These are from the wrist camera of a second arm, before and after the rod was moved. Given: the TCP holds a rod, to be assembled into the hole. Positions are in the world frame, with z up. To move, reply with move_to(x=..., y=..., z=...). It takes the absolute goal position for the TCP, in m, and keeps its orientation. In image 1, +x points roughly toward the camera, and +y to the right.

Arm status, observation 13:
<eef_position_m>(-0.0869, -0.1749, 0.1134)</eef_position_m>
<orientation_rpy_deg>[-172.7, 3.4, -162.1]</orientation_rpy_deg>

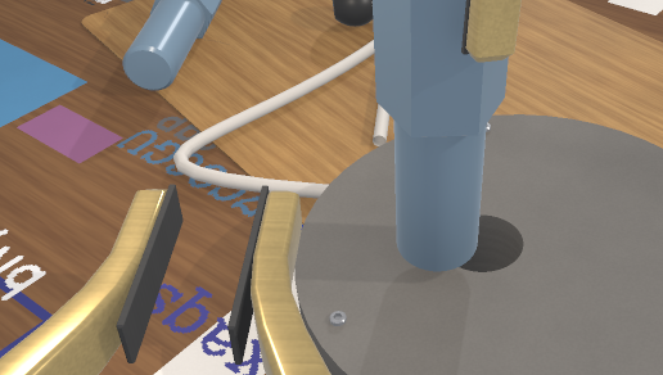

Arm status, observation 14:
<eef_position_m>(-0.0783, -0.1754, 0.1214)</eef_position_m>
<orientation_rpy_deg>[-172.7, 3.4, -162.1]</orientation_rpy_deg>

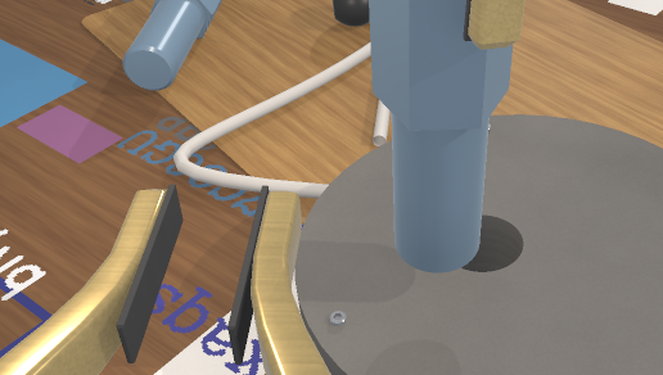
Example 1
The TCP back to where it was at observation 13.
move_to(x=-0.0869, y=-0.1749, z=0.1134)
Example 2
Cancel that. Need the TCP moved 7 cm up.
move_to(x=-0.0783, y=-0.1754, z=0.1914)
